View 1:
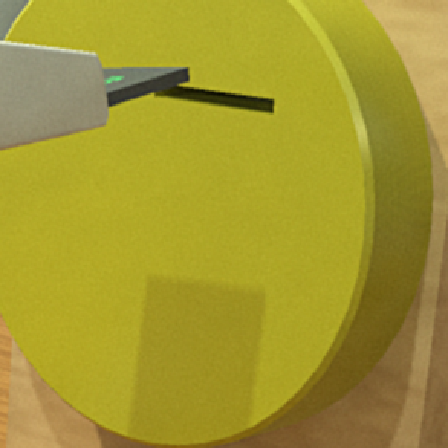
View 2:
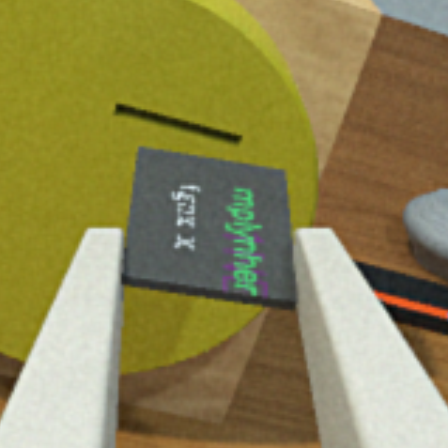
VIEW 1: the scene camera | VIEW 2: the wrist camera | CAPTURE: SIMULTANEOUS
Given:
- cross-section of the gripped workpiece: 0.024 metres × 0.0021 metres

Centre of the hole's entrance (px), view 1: (212, 98)
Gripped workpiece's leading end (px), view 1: (128, 74)
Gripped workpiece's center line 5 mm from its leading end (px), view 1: (106, 80)
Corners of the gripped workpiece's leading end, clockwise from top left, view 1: (69, 67), (189, 66), (190, 80), (71, 81)
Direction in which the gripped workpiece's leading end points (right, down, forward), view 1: [0.73, -0.30, 0.62]
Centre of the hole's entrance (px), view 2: (178, 125)
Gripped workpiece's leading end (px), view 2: (211, 162)
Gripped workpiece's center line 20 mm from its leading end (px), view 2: (210, 238)
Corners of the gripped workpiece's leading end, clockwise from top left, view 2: (138, 145), (285, 169), (282, 180), (136, 156)
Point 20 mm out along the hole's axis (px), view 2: (179, 169)
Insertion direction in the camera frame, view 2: [0.00, -0.49, 0.87]
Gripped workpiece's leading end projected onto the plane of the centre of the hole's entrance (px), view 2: (204, 105)
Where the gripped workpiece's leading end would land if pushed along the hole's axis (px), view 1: (233, 67)
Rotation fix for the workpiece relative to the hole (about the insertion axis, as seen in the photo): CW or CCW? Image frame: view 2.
CW
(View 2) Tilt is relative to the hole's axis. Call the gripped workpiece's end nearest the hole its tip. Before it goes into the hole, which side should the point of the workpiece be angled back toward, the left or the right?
It should be angled back toward the left.
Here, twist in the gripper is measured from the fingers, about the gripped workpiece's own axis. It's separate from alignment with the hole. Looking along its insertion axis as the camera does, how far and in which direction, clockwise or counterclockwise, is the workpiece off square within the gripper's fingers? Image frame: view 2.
It's 9° clockwise off square in the fingers.
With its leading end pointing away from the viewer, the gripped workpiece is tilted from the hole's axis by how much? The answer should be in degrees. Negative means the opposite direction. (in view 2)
-9
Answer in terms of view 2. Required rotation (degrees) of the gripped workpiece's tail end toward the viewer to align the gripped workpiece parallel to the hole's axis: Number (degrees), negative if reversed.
9
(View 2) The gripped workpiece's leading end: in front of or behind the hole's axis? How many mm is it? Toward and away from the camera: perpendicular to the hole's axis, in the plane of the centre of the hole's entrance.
4 mm in front
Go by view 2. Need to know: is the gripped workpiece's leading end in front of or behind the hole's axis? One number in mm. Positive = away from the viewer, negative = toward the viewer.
-4
